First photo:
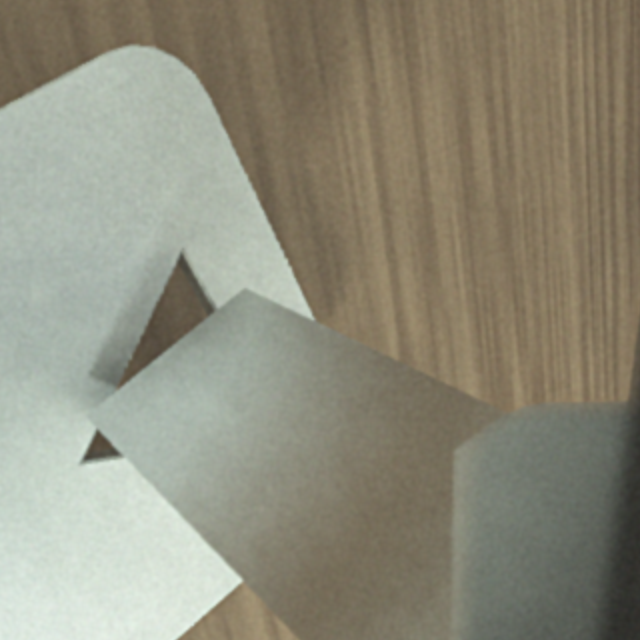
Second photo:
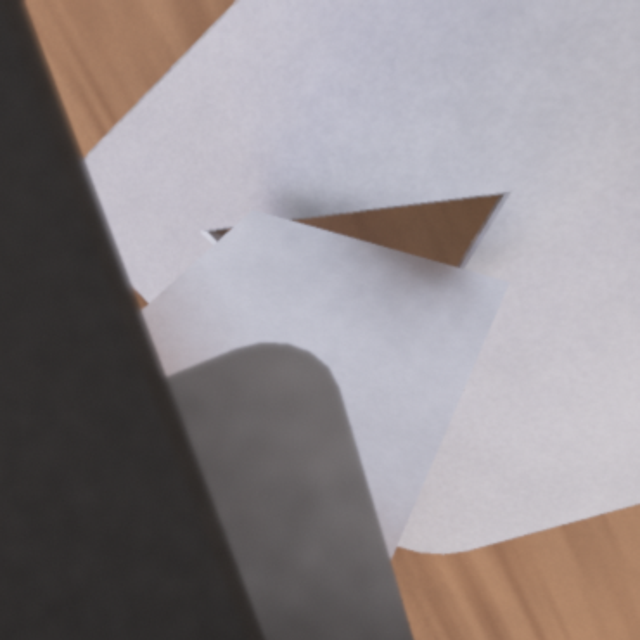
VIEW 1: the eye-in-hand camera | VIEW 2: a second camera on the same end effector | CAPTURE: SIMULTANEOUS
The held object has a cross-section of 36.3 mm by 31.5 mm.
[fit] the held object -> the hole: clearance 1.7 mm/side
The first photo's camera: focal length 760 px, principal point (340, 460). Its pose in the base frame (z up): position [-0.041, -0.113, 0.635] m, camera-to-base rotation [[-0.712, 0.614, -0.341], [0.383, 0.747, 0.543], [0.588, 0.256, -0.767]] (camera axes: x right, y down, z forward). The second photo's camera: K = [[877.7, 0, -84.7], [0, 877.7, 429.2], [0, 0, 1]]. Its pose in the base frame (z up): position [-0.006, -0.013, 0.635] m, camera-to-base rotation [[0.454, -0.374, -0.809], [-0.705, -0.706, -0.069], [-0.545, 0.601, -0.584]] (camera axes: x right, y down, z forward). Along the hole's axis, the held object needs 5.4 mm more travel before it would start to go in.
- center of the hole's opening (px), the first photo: (188, 384)
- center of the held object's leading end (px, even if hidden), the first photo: (194, 389)
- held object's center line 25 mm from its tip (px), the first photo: (262, 440)
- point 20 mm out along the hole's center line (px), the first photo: (238, 404)
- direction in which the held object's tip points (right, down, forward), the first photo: [-0.58, -0.39, 0.71]
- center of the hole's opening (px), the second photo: (351, 286)
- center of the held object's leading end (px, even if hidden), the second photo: (351, 303)
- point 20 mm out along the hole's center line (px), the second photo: (316, 355)
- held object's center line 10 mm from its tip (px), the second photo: (332, 329)
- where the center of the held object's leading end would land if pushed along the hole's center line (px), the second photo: (359, 285)
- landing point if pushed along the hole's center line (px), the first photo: (182, 384)
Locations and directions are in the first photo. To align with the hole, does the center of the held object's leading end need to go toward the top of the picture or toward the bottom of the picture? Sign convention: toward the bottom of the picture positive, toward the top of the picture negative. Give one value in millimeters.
-0.5
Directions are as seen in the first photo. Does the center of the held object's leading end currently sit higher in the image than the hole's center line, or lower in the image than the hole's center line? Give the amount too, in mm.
0.5 mm lower
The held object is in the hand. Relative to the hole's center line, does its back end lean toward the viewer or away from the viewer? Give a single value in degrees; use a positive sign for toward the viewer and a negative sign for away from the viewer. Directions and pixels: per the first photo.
-4
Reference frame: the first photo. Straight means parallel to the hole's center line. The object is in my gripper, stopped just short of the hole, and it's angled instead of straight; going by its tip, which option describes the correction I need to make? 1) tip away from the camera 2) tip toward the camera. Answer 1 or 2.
1
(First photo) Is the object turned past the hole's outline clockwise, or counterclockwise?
clockwise
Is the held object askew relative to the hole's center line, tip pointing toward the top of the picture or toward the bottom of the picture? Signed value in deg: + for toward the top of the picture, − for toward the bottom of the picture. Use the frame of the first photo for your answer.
8
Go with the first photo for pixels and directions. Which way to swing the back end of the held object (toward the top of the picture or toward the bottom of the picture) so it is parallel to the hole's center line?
up
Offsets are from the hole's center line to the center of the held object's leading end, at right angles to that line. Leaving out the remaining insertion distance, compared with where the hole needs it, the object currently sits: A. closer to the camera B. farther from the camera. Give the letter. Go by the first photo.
A
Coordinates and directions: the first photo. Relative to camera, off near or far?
Near
